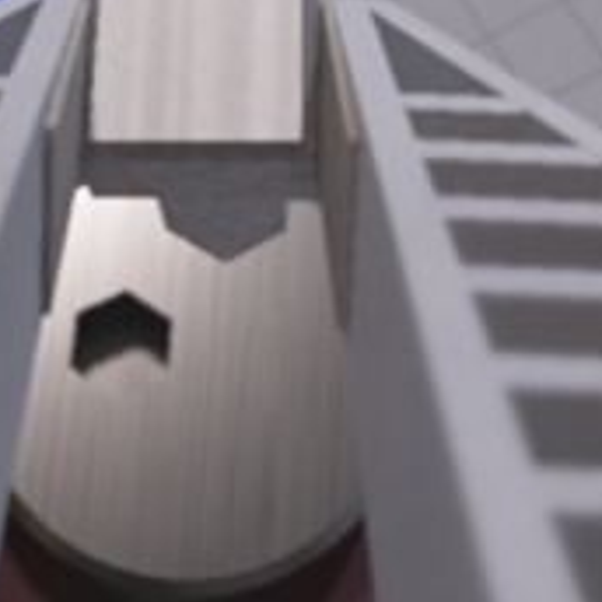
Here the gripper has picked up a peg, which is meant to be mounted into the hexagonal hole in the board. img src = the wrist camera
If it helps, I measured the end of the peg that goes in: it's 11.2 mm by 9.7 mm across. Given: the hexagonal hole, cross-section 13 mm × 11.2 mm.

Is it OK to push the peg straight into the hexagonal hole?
No. Tilt the peg's tail end 6 degrees to the right, pivoting on its tip. Twist it 2 degrees clockwise, as seen from its tail end. Shift the peg 10 mm to the left and 8 mm further from the camera. Then guide it straight in.
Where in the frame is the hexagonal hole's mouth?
(121, 343)
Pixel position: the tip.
(227, 198)
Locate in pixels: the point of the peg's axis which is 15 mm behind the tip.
(212, 120)
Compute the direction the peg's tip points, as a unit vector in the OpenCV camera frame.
[0.10, 0.50, 0.86]
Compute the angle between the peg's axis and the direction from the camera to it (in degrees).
22 degrees
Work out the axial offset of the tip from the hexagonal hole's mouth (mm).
64 mm
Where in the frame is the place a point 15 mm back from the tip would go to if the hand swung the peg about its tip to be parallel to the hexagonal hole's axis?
(233, 121)
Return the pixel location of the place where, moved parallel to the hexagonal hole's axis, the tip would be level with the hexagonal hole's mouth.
(210, 415)
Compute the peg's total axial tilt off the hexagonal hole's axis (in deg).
6 degrees
